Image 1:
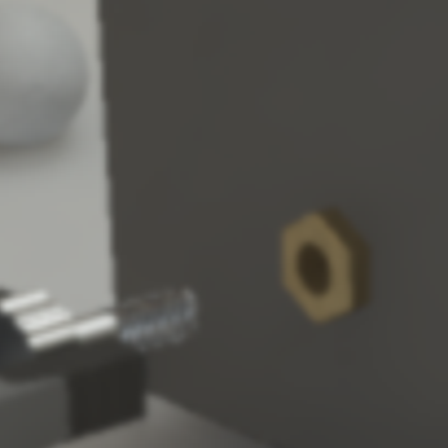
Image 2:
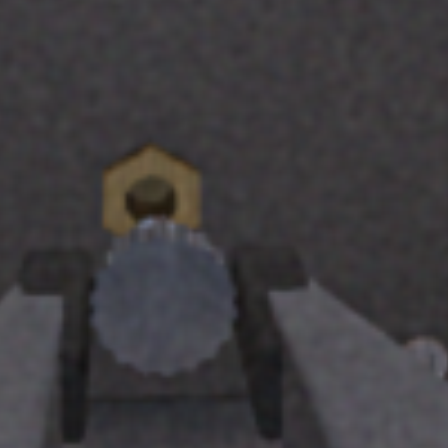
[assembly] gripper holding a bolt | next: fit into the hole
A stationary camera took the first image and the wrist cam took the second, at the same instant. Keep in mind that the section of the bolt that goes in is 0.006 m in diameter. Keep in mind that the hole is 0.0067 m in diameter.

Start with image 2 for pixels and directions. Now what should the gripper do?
It's lined up and straight, so guide it straight in.
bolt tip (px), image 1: (184, 311)
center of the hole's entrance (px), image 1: (313, 269)
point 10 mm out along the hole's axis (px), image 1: (248, 290)
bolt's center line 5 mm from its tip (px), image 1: (149, 322)
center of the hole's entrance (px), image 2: (151, 201)
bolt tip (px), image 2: (157, 241)
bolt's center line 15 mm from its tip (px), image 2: (160, 278)
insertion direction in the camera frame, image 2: [-0.04, 0.00, 1.00]
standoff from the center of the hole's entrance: 20 mm
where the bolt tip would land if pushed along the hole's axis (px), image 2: (153, 201)
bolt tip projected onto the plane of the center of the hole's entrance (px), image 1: (315, 270)
